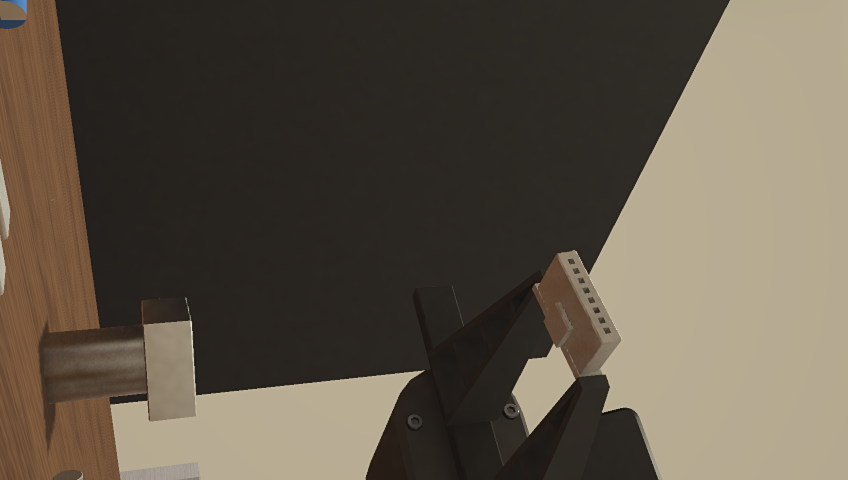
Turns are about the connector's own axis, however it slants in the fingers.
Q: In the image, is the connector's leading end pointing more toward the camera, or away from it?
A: Toward
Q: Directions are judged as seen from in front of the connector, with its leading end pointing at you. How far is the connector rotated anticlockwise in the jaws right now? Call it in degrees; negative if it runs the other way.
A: 7.0
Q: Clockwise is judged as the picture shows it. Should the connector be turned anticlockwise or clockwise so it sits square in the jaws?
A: Clockwise
